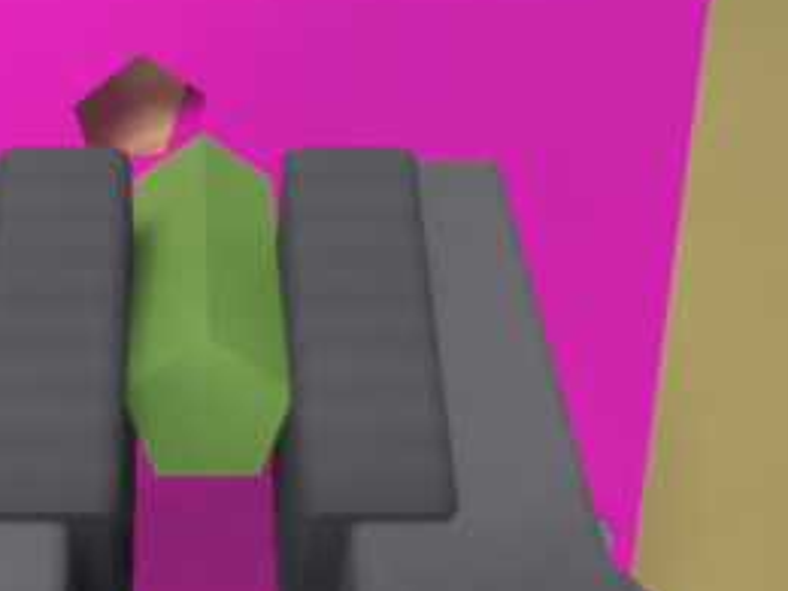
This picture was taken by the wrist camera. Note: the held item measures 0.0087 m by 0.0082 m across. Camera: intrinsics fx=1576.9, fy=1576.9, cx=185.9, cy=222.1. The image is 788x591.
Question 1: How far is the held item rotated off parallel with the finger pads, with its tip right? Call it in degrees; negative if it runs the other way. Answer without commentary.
0

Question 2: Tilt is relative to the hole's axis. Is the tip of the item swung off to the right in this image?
Yes.

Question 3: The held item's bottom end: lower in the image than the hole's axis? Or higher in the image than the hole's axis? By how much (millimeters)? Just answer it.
0 mm

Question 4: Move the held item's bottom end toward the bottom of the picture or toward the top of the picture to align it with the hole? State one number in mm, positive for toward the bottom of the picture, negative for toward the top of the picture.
0

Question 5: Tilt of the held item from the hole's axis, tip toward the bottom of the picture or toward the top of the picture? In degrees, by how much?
up, 5 deg

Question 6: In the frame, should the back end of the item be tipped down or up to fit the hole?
up

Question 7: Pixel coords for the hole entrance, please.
(140, 122)

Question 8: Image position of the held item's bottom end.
(203, 198)

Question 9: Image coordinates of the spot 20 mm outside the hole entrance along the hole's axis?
(219, 222)

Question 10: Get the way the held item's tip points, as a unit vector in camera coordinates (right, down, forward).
[0.00, -0.46, 0.89]

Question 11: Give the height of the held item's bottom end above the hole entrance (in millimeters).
16 mm

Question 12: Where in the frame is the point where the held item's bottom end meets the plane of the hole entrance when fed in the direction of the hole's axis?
(142, 121)

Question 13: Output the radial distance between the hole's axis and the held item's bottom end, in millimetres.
0 mm
